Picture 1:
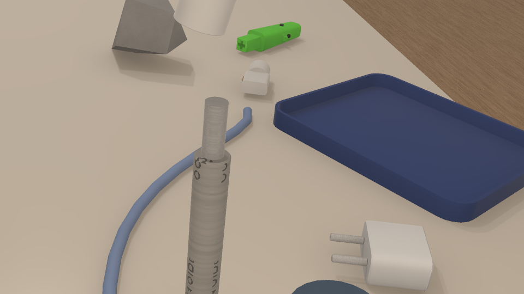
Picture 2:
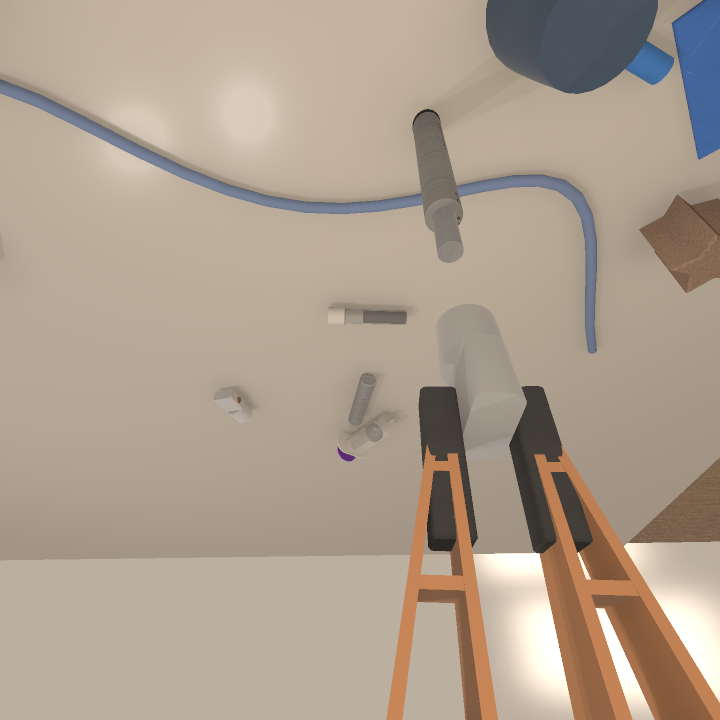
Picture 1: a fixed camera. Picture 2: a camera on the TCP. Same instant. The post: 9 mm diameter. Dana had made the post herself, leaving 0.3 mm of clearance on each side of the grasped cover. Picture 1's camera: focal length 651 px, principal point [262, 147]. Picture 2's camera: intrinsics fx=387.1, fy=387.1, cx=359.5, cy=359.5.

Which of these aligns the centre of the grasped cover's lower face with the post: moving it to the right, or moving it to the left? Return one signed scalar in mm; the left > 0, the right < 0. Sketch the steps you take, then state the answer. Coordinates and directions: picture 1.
Leading end at [199, 24], post at [216, 101]
Gap along the axis ≈ 29.8 mm
Pushed straight on, it lands at [194, 102]
Its miss has a component of 22.1 px to the left
Scale that way ≈ 2.7 px/mm
Offset = 22.1 / 2.7 = 8.2 mm
Answer: -8.2
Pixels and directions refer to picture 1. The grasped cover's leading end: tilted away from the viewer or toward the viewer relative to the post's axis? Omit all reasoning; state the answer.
Toward
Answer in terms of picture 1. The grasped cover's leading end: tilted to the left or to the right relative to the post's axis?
Left
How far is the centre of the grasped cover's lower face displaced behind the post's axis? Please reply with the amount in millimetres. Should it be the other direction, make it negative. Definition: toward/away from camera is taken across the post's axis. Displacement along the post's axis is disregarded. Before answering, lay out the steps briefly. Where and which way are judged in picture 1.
Picture 1: leading end at [199, 24], post at [216, 101]
Picture 2: leading end at [465, 330], post at [450, 252]
Let g be the gap along the axis, d the offset away from picture 1's camera, and s the offset to the right in picture 1
s ≈ -8.2 mm
In picture 1 it looks 26.1 mm out along the axis: 0.91 g + 0.41 d + 0.01 s = 26.1
In picture 2 it looks 0.0 mm across the axis (right is positive): -0.96 d + 0.28 s = 0.0
Solving: g = 29.8 mm, d = -2.4 mm
Answer: -2.4
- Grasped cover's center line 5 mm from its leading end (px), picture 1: [203, 11]
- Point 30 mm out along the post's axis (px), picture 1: [222, 24]
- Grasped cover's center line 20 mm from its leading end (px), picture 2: [475, 368]
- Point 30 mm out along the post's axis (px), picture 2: [461, 311]
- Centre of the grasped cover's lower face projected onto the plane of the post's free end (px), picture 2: [454, 271]
